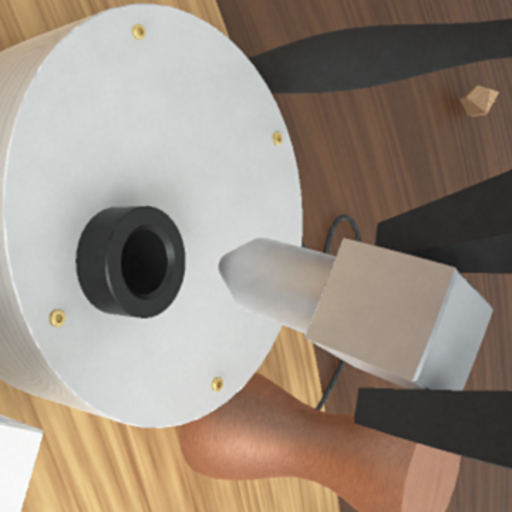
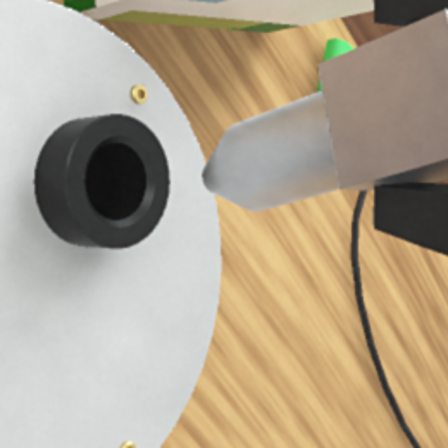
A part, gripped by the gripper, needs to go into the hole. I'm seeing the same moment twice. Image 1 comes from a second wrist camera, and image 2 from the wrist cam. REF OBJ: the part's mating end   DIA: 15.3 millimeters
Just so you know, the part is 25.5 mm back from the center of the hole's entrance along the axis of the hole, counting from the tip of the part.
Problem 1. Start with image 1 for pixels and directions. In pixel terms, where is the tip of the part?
(227, 265)

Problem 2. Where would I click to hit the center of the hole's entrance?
(148, 262)

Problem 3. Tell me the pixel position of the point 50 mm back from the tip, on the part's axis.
(424, 330)

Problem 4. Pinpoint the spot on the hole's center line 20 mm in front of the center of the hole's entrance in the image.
(211, 265)

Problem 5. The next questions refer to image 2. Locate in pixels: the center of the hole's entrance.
(120, 181)

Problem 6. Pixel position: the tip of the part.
(212, 178)

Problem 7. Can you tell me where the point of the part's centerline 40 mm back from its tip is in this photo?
(398, 117)

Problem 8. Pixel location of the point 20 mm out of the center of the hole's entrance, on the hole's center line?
(187, 179)

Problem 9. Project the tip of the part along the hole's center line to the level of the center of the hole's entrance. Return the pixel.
(124, 180)

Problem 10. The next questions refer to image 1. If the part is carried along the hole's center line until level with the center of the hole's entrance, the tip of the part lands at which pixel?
(145, 261)

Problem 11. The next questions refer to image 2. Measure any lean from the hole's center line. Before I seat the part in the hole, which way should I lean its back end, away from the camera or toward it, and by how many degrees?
Toward the camera, by 3 degrees.

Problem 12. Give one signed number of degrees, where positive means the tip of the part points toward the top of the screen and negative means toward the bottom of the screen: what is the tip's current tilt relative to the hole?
-11

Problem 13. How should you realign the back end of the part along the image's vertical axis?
Tilt it down

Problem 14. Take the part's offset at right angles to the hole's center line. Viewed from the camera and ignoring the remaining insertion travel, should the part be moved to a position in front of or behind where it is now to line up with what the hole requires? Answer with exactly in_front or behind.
in_front

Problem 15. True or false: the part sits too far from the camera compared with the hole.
True
